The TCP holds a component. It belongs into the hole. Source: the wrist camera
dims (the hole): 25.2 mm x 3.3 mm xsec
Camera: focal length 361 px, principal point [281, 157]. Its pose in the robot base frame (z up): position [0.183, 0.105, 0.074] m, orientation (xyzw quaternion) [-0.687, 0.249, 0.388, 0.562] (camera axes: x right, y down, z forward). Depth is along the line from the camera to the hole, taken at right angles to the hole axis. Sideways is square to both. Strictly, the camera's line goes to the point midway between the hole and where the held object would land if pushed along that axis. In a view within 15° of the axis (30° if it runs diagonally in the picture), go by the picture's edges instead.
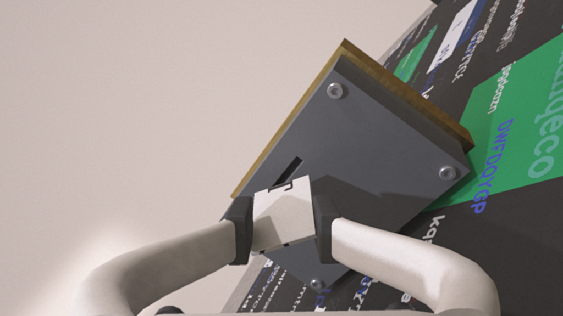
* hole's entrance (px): [284, 178]
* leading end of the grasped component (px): [282, 185]
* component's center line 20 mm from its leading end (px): [282, 220]
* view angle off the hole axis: 35°
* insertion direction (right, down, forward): [0.26, -0.46, 0.85]
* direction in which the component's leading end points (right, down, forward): [-0.01, -0.57, 0.82]
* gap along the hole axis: 8 mm
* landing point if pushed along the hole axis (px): [286, 175]
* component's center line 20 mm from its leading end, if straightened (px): [267, 214]

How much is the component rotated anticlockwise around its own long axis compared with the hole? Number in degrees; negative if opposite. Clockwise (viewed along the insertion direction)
-35

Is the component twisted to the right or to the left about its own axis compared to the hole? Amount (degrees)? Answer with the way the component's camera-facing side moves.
35° right

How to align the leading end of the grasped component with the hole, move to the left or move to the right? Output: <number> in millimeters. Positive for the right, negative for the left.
-1

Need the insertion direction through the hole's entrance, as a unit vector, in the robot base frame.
[0.30, 0.95, 0.00]

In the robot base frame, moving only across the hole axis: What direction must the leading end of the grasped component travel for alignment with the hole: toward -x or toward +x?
-x

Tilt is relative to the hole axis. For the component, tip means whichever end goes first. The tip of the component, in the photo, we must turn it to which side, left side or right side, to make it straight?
right

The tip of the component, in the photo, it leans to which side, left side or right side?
left

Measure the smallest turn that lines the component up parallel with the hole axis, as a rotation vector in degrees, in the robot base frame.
[-16, 5, -3]

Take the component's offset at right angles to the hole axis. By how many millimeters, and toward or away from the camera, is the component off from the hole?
2 mm toward the camera.

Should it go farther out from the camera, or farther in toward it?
Farther out from the camera, 2 mm.

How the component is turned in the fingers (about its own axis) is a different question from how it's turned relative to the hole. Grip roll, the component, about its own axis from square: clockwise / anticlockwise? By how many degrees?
22° anticlockwise

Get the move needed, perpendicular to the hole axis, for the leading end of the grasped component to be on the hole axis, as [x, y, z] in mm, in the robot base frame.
[-1.8, 0.6, 0.3]
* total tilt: 17°
